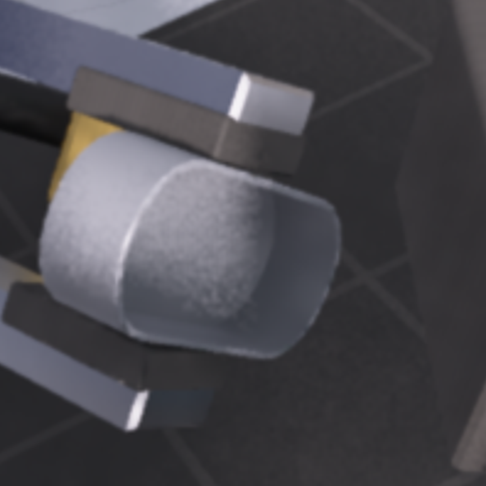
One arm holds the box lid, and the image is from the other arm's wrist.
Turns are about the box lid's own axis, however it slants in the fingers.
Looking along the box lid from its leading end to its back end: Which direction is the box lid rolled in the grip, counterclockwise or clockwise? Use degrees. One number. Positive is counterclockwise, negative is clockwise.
-5
